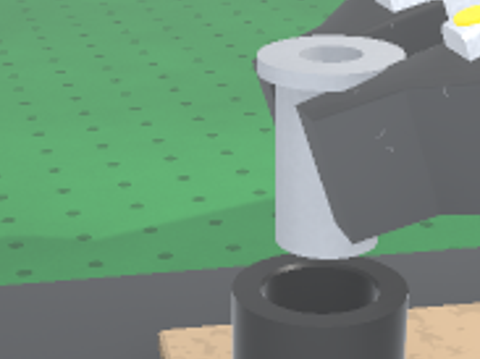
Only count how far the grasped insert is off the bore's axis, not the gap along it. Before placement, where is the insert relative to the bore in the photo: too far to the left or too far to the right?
It's too far to the right.
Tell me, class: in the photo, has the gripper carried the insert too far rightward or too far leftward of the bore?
It has carried it too far rightward.
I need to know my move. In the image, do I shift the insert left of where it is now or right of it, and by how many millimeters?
Left of it, 1 mm
